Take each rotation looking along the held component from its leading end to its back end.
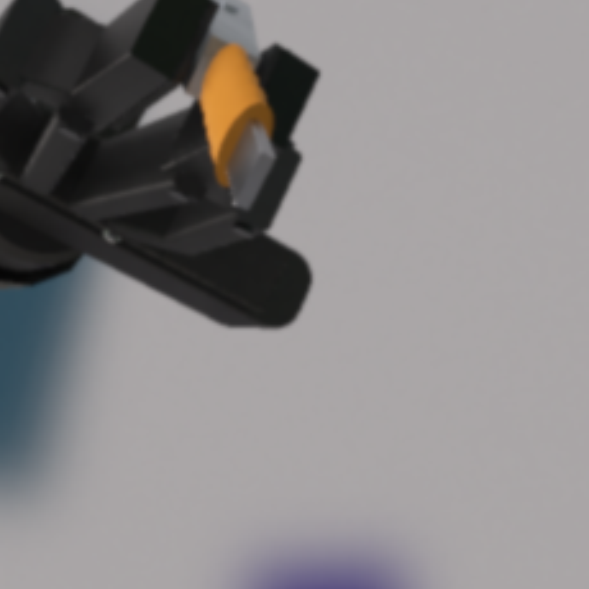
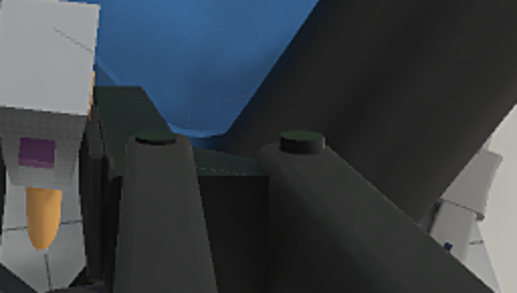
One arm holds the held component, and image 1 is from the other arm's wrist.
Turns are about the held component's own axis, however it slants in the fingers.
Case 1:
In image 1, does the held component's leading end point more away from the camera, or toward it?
Toward

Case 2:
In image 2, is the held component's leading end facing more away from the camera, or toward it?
Away

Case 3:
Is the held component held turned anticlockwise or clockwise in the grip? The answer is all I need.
Anticlockwise
